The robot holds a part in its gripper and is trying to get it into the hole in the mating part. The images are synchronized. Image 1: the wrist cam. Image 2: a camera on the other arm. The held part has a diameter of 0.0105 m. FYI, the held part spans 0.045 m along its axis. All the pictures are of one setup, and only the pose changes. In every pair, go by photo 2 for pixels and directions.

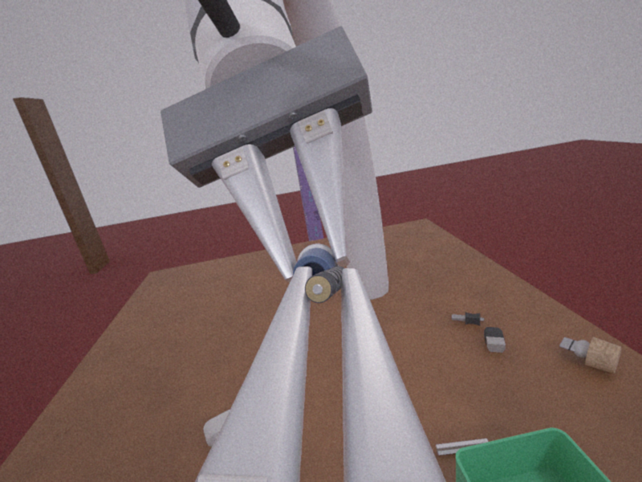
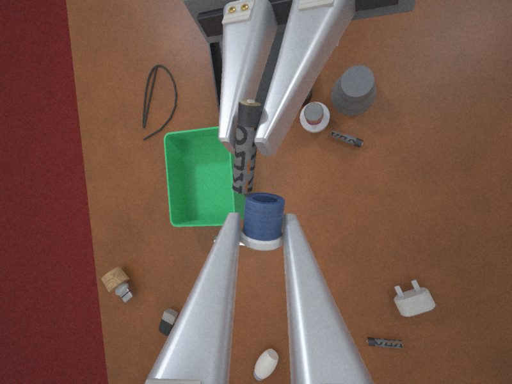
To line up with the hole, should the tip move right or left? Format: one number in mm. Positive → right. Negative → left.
12.2
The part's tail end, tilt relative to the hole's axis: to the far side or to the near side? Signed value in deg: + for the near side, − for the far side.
12

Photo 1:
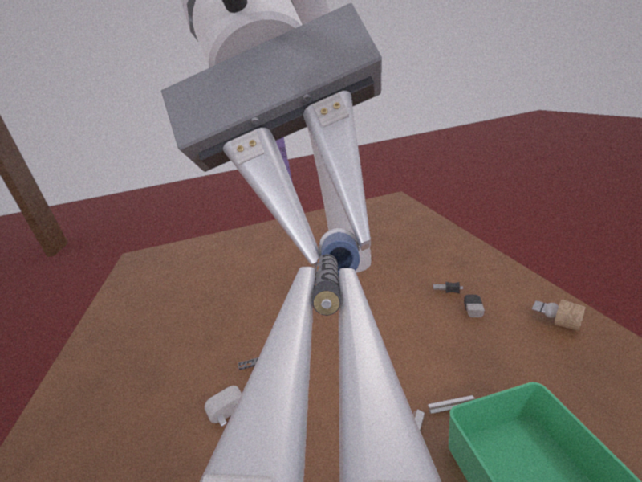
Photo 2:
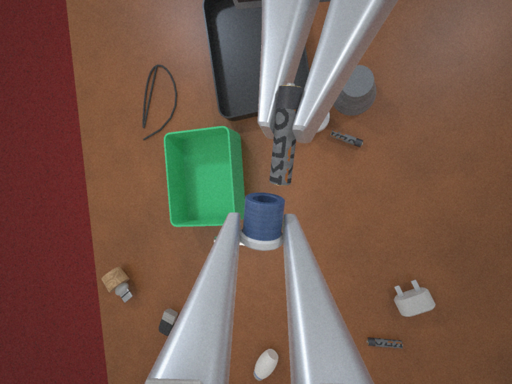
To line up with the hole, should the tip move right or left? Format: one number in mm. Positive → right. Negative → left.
-6.5
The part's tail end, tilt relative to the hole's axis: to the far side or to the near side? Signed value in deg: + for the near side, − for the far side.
0

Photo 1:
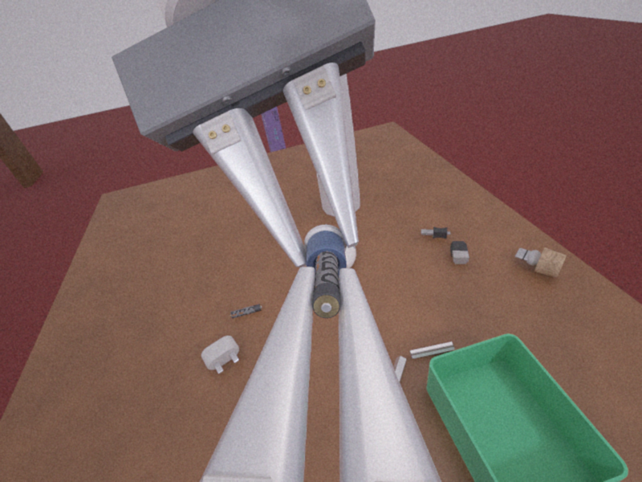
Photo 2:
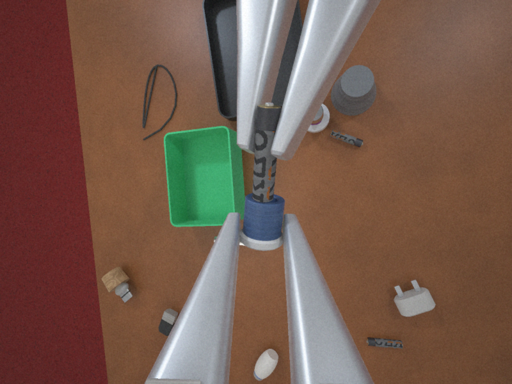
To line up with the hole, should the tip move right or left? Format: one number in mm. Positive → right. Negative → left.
1.2
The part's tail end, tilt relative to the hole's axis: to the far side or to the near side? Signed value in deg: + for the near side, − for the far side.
9
